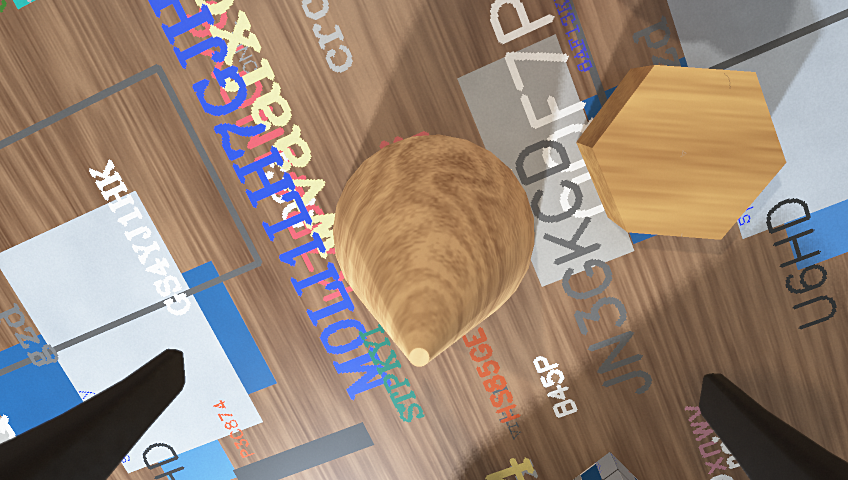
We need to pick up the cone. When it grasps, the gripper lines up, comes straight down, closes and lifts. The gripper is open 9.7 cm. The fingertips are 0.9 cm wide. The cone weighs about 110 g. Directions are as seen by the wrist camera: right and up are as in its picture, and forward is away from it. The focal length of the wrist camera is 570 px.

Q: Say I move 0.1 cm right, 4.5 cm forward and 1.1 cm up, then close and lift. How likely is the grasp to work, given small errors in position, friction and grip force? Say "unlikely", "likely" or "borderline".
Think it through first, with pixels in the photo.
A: Open fingertips: (258, 288) and (621, 303)
Their height above the table: 7.3 cm
Way in: clear.
The fingers overlap it by 3.4 cm from their tips.
Width at the pads: 2.7 cm
Once gripped, the pads press on it about 20° from head-on.
Weight: about 110 g
Center of mass: (430, 256), 0.2 cm horizontally from the middle of where it's gripped
The pads can hold that.
Answer: likely
